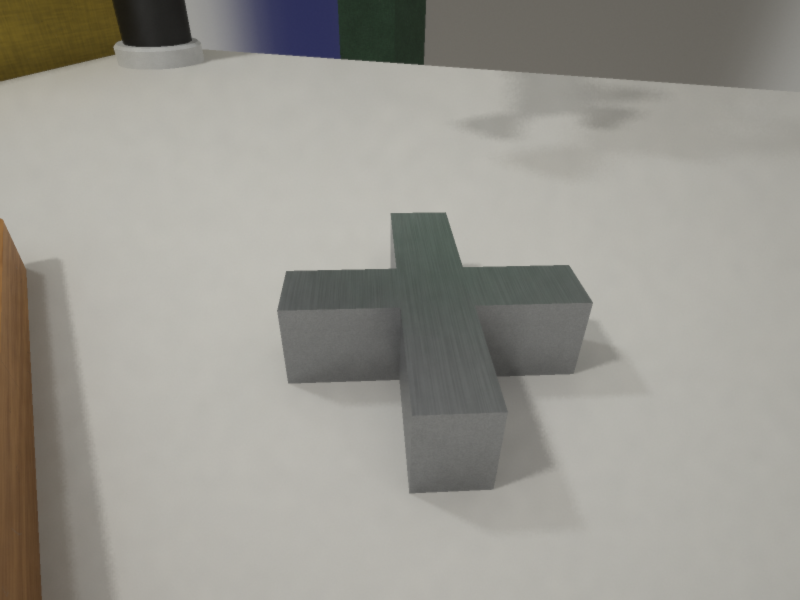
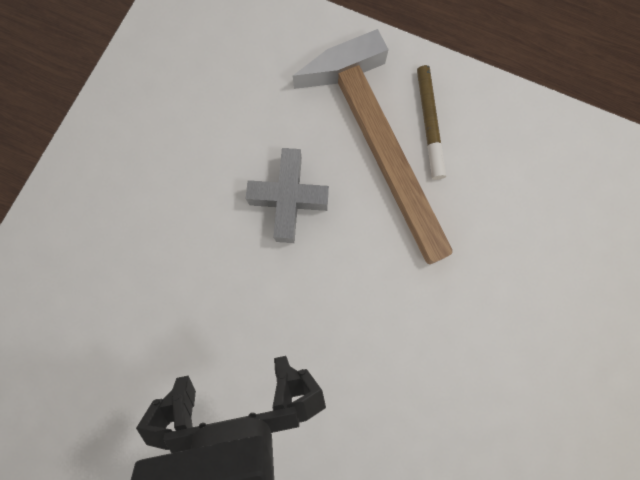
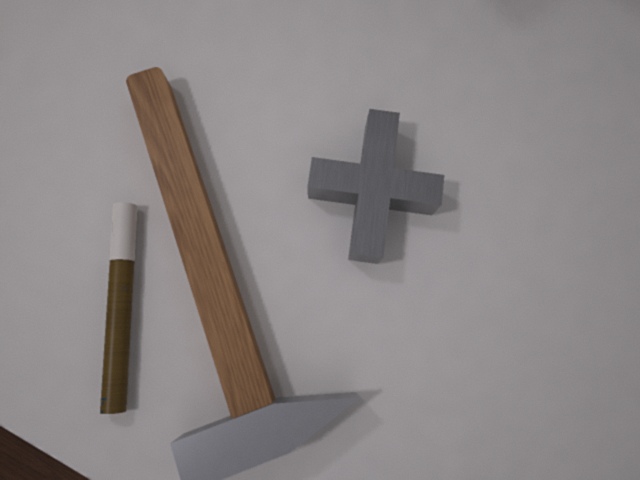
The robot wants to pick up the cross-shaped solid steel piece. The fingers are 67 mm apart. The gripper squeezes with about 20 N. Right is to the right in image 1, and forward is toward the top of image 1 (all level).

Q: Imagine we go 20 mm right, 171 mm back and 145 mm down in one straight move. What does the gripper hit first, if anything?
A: The cross-shaped solid steel piece
